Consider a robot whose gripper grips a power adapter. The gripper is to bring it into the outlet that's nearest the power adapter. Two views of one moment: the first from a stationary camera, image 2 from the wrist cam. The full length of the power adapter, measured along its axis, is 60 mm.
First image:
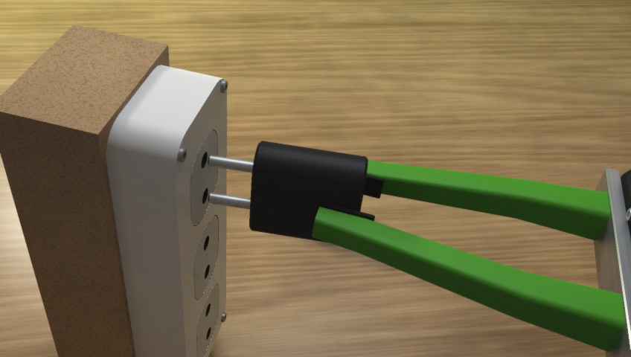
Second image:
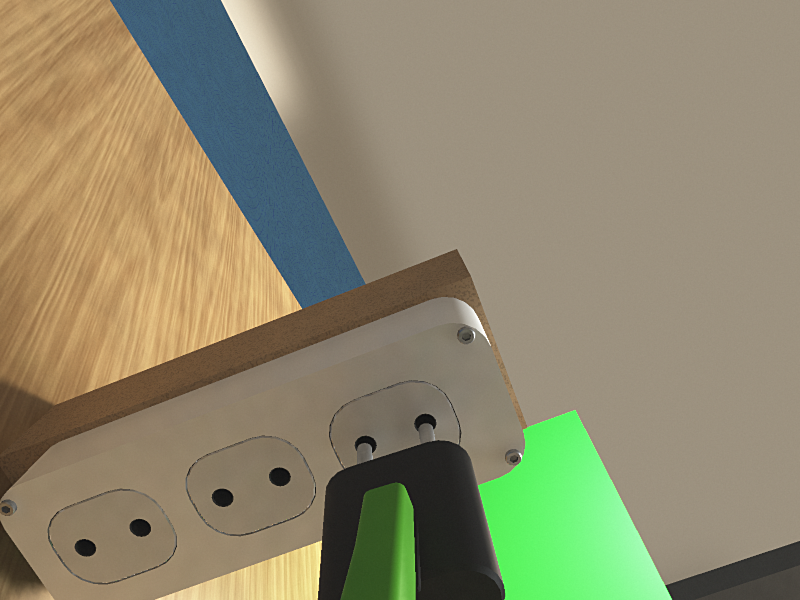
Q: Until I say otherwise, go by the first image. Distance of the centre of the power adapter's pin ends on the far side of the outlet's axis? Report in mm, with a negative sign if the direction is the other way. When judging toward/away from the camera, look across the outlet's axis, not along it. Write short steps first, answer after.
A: The first image: tip at [208, 179], outlet at [204, 178]
The second image: tip at [394, 438], outlet at [395, 434]
Let g be the gap along the axis, d the offset away from the first image's camera, and s the offset downward in the first image
s ≈ 0.0 mm
In the first image it looks 1.6 mm out along the axis: 0.96 g + 0.27 d = 1.6
In the second image it looks 1.1 mm out along the axis: 0.5 g + 0.79 d - 0.36 s = 1.1
Solving: g = 1.6 mm, d = 0.4 mm
Final answer: 0.4
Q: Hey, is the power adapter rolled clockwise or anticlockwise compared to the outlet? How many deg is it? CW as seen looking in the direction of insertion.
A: 3° clockwise
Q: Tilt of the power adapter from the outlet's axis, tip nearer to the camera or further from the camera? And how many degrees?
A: 5° nearer
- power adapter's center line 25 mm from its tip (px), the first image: [272, 189]
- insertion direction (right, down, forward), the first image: [-0.97, -0.23, 0.12]
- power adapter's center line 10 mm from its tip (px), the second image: [396, 460]
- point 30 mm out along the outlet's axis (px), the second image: [397, 496]
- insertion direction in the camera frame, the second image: [-0.03, -0.29, 0.96]
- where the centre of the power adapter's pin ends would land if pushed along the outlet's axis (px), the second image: [394, 435]
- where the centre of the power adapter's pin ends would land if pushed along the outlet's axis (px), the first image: [205, 178]
